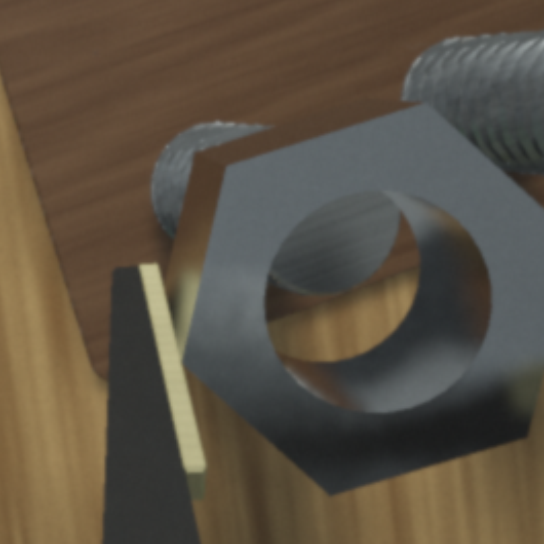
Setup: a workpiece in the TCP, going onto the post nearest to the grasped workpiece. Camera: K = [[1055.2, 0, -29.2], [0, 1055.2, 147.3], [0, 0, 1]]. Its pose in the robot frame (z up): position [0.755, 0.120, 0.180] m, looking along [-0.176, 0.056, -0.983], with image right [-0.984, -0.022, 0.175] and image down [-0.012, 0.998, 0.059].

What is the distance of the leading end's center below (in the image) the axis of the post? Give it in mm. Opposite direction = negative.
+6.9
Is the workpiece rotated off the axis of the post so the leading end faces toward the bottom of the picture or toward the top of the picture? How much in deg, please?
4.1° up
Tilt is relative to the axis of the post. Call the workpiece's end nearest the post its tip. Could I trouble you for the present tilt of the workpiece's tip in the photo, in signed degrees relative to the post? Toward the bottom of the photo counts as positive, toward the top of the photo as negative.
-4.1°
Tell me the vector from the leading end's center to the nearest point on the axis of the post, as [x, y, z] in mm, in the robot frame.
[-7.1, -5.2, 0.0]
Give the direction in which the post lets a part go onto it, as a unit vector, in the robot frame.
[0.00, 0.00, -1.00]
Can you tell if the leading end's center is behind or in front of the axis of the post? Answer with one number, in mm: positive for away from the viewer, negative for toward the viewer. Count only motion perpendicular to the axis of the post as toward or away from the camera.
-5.5
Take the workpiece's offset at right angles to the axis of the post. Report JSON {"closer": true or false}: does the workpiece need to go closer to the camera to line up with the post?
{"closer": false}
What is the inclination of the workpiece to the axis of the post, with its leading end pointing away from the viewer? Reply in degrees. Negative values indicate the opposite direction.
+11.7
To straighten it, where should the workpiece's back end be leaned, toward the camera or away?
It should be leaned away from the camera.
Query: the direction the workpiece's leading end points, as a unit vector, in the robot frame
[-0.21, -0.02, -0.98]
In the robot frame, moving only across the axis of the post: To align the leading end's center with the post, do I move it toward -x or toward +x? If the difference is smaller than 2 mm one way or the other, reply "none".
-x
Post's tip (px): (328,215)
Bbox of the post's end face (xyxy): [256, 138, 398, 292]
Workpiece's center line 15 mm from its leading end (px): (361,292)
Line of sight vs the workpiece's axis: 19.1°
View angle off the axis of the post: 29.6°
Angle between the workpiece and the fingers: 24.7°
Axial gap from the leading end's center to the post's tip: 11.9 mm
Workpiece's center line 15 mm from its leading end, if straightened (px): (388,290)
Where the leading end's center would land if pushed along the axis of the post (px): (279,253)
